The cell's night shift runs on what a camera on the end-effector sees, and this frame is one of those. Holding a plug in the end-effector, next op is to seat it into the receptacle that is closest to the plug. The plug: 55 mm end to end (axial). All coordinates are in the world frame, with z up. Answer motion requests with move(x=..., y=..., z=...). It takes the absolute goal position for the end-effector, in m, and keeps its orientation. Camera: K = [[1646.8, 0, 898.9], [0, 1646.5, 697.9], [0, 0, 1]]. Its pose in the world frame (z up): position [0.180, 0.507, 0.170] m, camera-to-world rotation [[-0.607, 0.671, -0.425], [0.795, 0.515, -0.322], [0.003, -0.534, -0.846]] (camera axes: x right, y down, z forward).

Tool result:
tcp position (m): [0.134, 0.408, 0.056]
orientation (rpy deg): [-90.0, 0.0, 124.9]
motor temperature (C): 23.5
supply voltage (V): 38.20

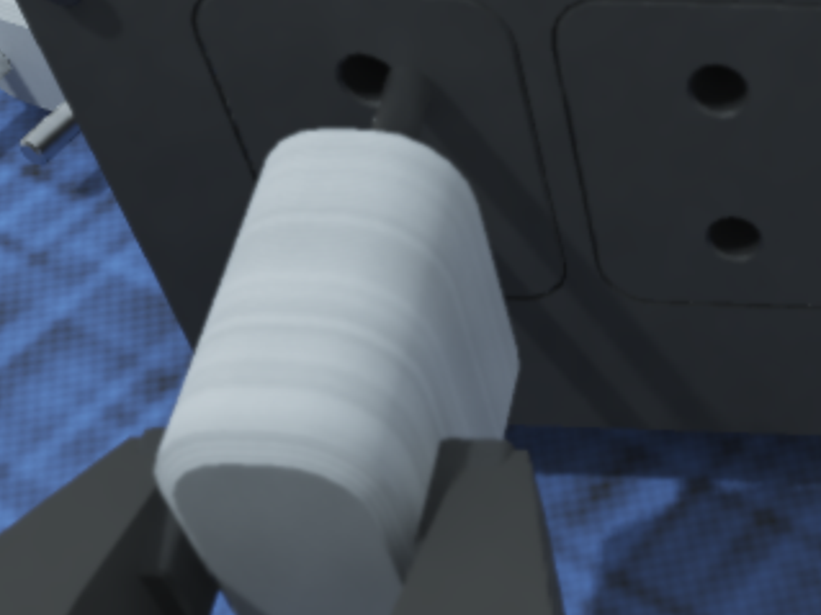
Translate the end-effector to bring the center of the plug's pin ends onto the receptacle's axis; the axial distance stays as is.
move(x=0.137, y=0.404, z=0.056)

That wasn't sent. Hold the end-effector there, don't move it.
move(x=0.134, y=0.408, z=0.056)
